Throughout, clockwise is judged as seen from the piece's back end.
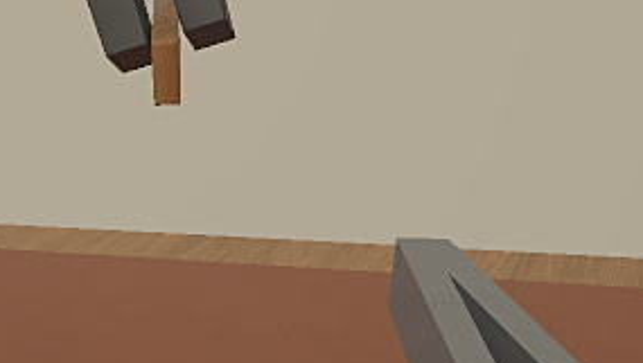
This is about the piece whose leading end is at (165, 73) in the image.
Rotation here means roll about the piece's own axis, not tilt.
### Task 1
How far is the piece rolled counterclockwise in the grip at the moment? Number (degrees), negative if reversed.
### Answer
15

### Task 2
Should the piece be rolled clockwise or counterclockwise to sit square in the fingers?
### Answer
Clockwise
